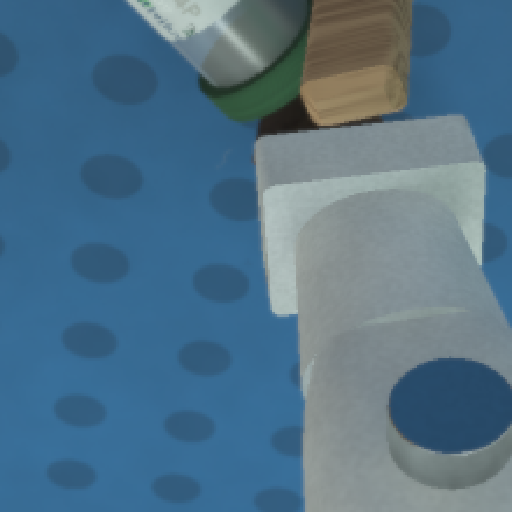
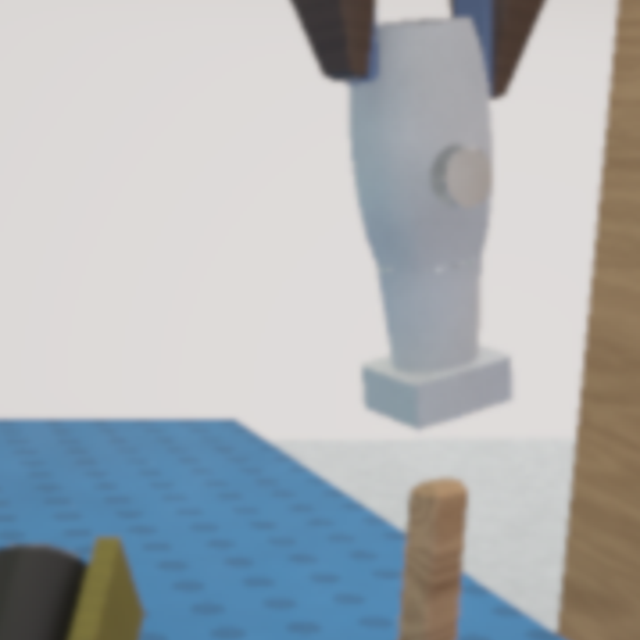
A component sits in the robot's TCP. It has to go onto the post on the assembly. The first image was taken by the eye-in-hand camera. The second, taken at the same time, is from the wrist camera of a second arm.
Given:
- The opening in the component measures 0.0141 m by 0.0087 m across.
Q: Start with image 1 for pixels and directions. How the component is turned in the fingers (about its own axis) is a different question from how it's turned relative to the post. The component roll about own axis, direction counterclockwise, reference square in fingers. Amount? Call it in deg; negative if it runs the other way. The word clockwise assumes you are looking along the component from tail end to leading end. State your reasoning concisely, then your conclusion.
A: Across its leading end, its midline runs from [258, 201] to [465, 176]
Square in the fingers, that would run from [259, 209] to [464, 169]
So it's rolled about 5° clockwise
=> -5
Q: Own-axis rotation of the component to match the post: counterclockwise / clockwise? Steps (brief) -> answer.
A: Across its leading end, its midline runs from [258, 201] to [465, 176]
Matched to the post, that would run from [265, 225] to [461, 152]
So it's rolled about 18° clockwise
=> Counterclockwise
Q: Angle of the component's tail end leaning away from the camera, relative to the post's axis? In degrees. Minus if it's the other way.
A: -5
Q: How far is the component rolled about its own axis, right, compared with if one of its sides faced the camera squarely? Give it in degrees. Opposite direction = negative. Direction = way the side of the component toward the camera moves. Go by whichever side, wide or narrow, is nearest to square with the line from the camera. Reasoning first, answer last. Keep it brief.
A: Across its leading end, its midline runs from [258, 201] to [465, 176]
Square to the camera, that would run from [261, 216] to [463, 161]
So it's rolled about 11° right
=> 11
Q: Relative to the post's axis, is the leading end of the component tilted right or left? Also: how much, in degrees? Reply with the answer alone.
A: Left, 12 degrees
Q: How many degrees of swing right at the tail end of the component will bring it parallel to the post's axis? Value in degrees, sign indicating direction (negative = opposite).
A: -12
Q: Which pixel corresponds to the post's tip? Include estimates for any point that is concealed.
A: [353, 105]
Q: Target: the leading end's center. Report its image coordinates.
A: [363, 188]
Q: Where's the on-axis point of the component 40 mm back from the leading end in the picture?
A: [433, 449]
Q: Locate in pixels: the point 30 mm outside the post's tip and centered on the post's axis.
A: [336, 276]
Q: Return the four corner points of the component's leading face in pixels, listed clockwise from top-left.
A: [253, 135], [467, 111], [462, 236], [263, 263]
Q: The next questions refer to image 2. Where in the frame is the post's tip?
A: [440, 481]
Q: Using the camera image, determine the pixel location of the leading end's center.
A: [438, 404]
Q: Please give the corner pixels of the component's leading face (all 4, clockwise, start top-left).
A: [361, 408], [457, 379], [516, 400], [418, 432]
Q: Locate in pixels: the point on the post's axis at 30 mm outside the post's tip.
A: [451, 335]
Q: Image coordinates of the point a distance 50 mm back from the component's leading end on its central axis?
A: [422, 153]
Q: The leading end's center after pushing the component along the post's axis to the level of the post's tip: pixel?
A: [432, 482]
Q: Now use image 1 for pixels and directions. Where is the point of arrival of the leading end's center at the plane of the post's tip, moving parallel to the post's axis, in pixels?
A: [370, 103]
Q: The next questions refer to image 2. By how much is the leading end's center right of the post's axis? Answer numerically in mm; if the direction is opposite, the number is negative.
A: -1.5
